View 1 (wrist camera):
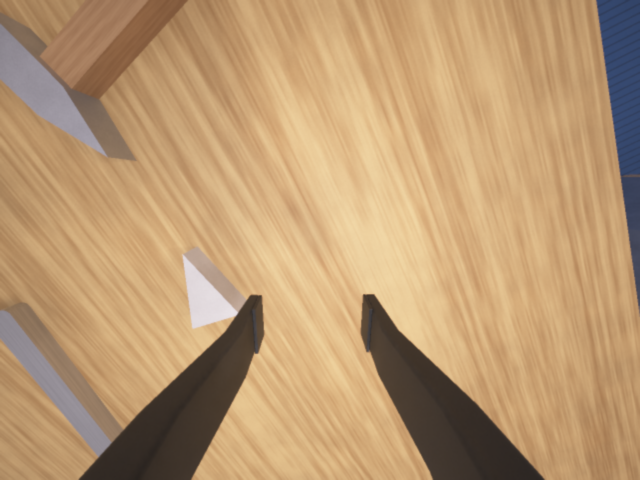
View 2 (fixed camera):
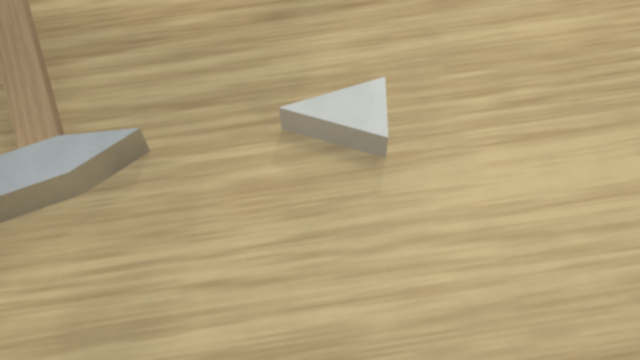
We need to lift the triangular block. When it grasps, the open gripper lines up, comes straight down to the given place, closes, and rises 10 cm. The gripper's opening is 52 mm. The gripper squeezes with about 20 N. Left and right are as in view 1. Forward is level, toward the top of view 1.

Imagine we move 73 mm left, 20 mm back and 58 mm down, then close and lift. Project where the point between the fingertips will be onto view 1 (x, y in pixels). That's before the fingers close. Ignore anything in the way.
[220, 296]

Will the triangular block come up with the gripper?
Yes.

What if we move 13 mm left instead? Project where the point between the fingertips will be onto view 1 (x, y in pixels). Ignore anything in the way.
[287, 314]

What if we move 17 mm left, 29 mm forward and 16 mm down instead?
[282, 254]

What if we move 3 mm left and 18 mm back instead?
[307, 344]
